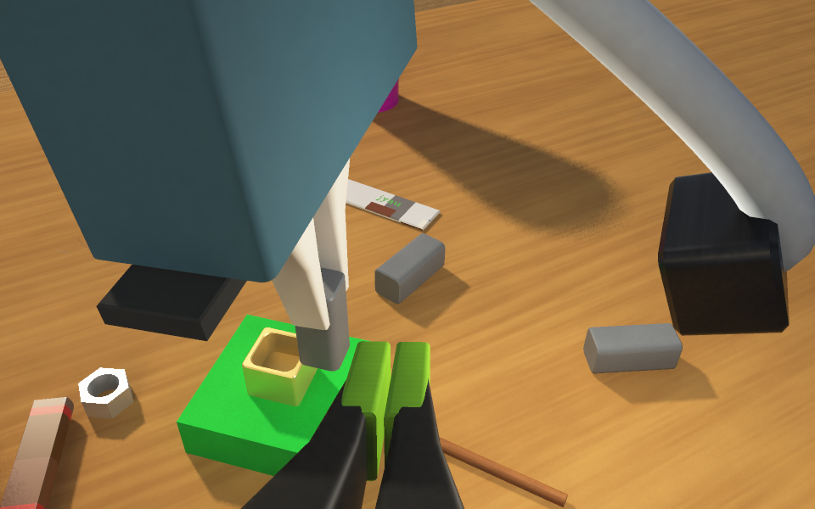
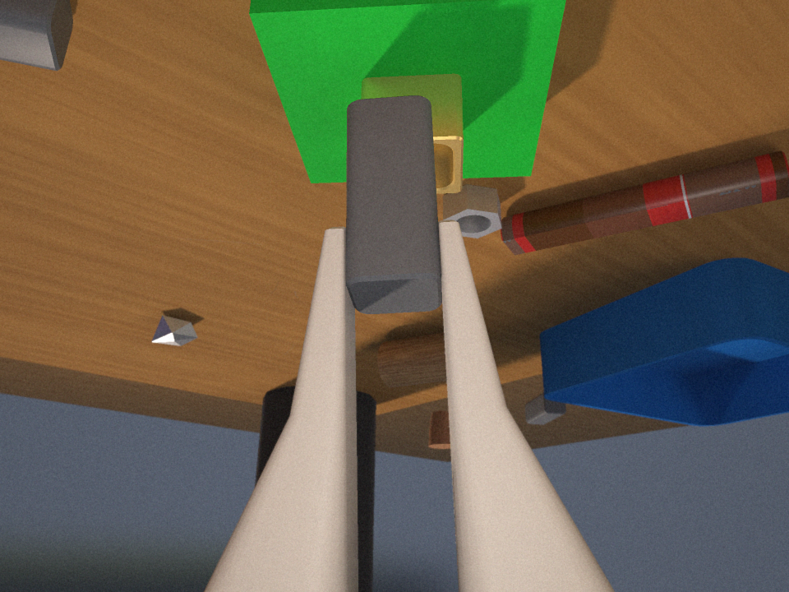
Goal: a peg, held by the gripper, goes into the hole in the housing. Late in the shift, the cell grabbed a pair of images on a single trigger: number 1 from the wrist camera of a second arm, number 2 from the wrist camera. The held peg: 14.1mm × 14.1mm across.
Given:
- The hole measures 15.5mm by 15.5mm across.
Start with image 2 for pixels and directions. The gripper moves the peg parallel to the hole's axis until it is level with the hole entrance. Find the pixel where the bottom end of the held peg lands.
(391, 120)
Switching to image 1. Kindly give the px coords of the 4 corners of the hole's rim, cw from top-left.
(267, 330), (309, 339), (291, 372), (247, 362)
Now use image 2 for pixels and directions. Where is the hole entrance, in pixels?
(413, 169)
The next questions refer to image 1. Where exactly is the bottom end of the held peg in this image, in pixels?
(325, 353)
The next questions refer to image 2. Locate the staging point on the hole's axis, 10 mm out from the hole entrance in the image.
(413, 214)
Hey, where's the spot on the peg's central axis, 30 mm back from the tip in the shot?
(395, 279)
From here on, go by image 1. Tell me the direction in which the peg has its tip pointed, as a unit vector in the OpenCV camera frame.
[-0.01, 0.75, 0.66]
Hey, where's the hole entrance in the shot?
(279, 351)
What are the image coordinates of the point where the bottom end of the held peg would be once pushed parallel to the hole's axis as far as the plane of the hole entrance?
(325, 354)
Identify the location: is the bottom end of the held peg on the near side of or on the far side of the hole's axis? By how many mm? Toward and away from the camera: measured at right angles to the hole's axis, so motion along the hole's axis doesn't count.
near side, 4 mm
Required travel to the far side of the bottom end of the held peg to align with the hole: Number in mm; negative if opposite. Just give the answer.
+4
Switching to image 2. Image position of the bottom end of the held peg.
(391, 122)
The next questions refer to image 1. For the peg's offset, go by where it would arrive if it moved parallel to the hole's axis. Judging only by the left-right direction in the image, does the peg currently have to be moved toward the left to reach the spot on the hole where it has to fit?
Yes
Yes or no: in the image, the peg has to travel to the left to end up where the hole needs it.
Yes
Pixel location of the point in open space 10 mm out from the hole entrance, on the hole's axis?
(276, 330)
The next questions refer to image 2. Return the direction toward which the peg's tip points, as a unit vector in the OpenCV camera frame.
[-0.02, -0.92, 0.40]
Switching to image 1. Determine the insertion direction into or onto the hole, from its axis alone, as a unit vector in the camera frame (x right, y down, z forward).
[-0.01, 0.77, 0.63]
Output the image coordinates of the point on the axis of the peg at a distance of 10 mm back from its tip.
(323, 333)
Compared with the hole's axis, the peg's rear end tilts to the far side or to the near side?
near side
